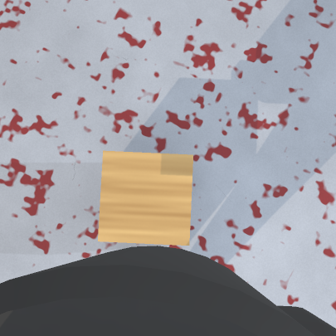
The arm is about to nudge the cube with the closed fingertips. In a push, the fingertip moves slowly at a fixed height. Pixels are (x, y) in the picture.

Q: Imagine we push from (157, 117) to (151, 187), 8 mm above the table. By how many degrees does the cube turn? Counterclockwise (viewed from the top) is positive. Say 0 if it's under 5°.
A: 0
